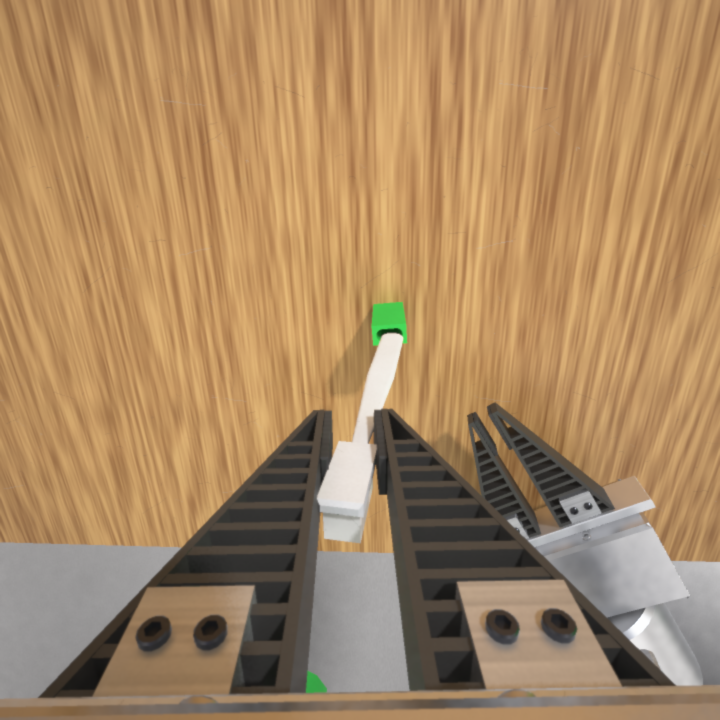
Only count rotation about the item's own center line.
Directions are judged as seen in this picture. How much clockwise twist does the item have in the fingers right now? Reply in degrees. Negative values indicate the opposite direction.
-0.1

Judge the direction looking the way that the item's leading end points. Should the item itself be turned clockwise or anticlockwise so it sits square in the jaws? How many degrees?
clockwise, 0.1°
